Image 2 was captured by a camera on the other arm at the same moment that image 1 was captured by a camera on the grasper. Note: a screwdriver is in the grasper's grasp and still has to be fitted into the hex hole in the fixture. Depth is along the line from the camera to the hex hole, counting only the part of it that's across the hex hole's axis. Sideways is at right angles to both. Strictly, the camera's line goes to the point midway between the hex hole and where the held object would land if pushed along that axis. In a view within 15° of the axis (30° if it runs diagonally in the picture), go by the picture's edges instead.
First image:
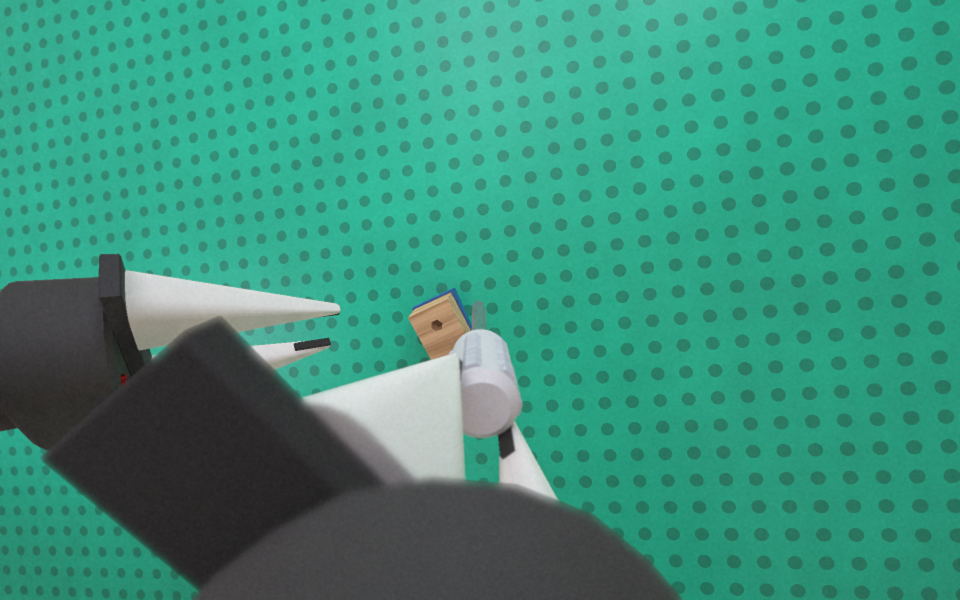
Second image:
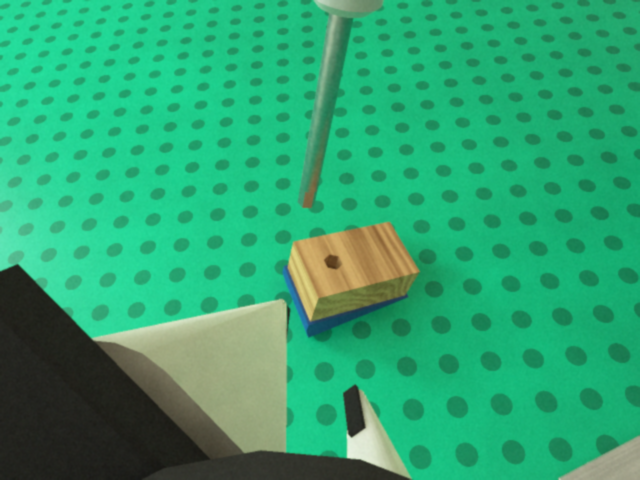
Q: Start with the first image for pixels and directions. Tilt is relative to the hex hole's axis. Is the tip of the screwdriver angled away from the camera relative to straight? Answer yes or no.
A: yes
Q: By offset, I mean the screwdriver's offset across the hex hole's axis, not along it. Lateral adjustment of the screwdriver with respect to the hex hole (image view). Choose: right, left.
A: Left
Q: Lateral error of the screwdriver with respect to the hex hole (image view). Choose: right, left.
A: Right
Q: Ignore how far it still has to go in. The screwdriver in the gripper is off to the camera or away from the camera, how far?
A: To the camera, 23.0 mm.
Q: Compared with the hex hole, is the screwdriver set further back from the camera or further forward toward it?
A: Further forward
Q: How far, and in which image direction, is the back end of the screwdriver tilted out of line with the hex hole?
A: 3° to the right
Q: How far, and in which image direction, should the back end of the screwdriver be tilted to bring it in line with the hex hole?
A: 3° to the left
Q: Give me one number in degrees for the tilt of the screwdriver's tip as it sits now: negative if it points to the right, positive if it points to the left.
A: +3°
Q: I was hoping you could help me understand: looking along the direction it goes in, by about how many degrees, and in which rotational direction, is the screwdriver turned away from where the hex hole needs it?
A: 13° counterclockwise
